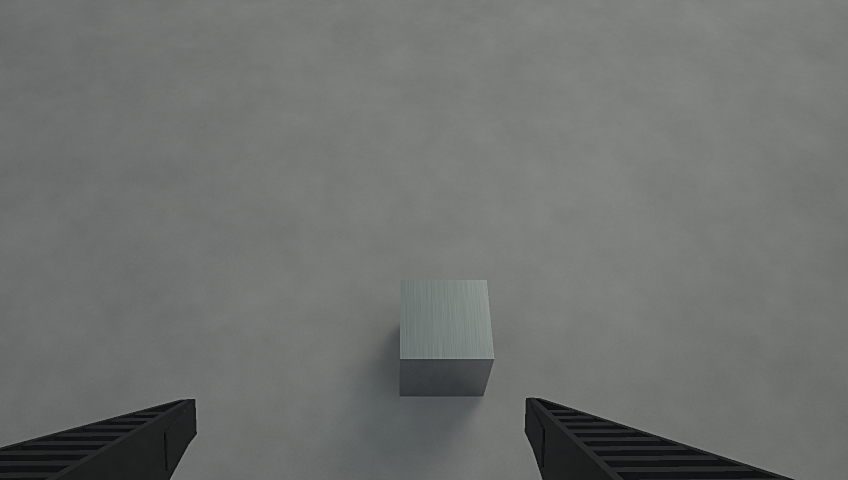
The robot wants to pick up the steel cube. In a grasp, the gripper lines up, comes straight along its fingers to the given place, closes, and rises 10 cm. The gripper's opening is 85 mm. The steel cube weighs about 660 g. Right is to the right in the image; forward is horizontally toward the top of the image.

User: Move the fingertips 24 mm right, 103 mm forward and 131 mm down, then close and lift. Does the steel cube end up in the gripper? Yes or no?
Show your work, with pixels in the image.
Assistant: Open fingertips: (353, 320) and (508, 320)
Their height above the table: 11 mm
Way in: clear.
The fingers overlap it by 50 mm from their tips.
Width at the pads: 44 mm
Once gripped, the pads press on it head-on.
Weight: about 660 g
Center of mass: (442, 338)
The pads can hold that.
Answer: Yes
